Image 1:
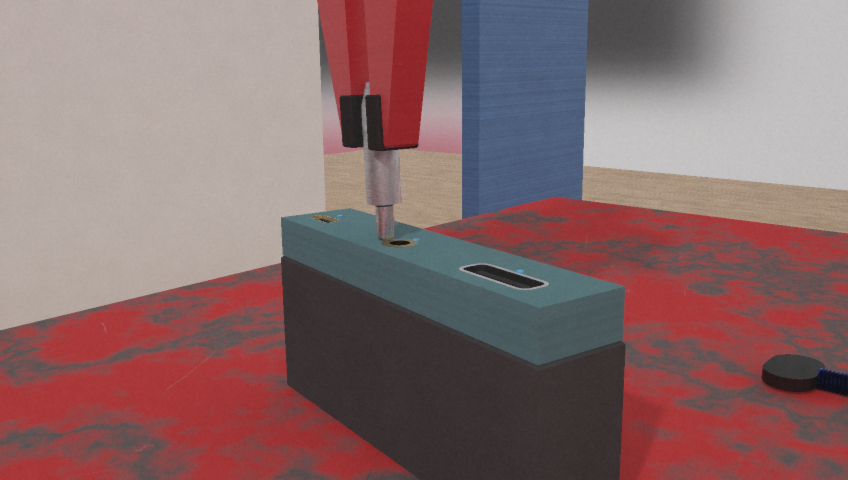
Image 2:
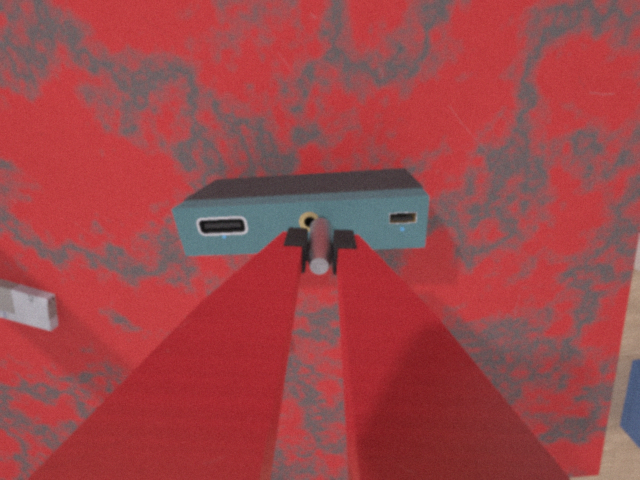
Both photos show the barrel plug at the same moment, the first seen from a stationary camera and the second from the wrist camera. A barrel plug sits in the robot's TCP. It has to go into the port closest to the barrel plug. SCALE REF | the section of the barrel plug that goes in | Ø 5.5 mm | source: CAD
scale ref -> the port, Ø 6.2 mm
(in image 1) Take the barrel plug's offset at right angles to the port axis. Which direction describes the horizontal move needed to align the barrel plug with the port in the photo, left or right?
Right
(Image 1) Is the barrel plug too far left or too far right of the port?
left
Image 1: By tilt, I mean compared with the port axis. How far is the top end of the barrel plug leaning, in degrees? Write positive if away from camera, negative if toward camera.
+2°
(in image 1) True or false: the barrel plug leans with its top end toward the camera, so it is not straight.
False
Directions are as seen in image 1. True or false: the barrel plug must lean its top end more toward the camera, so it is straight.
True
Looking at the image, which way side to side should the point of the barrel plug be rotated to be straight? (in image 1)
Left
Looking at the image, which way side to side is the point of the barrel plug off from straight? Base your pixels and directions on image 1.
Right
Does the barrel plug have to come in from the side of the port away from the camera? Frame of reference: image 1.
Yes
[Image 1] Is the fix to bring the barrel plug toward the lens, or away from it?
Toward the lens, 4.4 mm.
